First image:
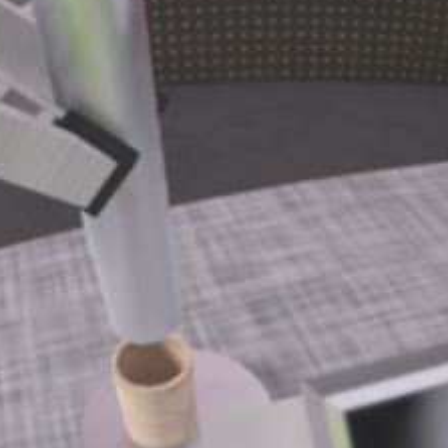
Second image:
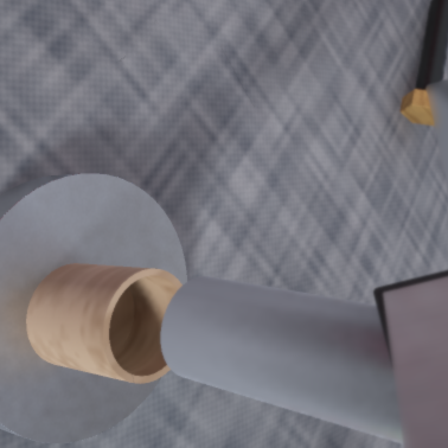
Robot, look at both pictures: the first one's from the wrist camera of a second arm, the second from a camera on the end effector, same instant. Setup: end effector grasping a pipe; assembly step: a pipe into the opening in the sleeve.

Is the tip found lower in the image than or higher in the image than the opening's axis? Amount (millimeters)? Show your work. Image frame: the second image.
Tip at [198, 326], opening at [149, 324]
Gap along the axis ≈ 15.8 mm
Pushed straight in, it lands at [147, 319]
Its miss has a component of 5.5 px toward the top of the picture
Scale that way ≈ 5.01 px/mm
Offset = 5.5 / 5.01 = 1.1 mm
So: higher, 1.1 mm
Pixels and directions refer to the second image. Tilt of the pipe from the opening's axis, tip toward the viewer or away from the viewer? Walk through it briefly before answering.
If it were straight, the pipe would be seen about 43° from end-on
It's seen about 46° from end-on
Its tail end leans 46 - 43 = 3° away from the viewer, so its tip points toward the viewer
So: toward
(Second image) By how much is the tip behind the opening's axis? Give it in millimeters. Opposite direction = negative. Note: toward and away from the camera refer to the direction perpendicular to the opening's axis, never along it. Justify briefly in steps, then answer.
The second image: tip at [198, 326], opening at [149, 324]
The first image: tip at [146, 315], opening at [151, 359]
Let g be the gap along the axis, d the offset away from the second image's camera, and s the offset downward in the second image
s ≈ -1.1 mm
In the second image it looks 9.4 mm out along the axis: 0.64 g + 0.77 d = 9.4
In the first image it looks 11.7 mm out along the axis: 0.67 g - 0.61 d - 0.42 s = 11.7
Solving: g = 15.9 mm, d = -1.0 mm
So: -1.0
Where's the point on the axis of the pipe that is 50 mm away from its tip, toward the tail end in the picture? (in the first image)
[115, 156]
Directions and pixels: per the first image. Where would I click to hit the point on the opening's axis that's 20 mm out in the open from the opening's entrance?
[143, 307]
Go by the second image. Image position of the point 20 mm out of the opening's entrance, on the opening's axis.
[215, 334]
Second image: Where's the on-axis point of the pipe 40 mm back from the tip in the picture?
[370, 366]
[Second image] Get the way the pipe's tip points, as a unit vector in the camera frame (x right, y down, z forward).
[-0.79, 0.04, 0.61]
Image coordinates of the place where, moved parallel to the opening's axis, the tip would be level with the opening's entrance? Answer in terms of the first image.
[152, 355]
